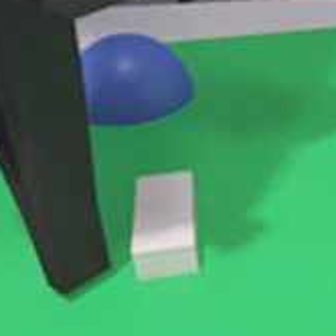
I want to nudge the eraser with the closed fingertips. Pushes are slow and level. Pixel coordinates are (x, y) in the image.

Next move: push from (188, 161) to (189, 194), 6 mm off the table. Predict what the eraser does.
It slides, and turns clockwise by about 5° (seen from above).
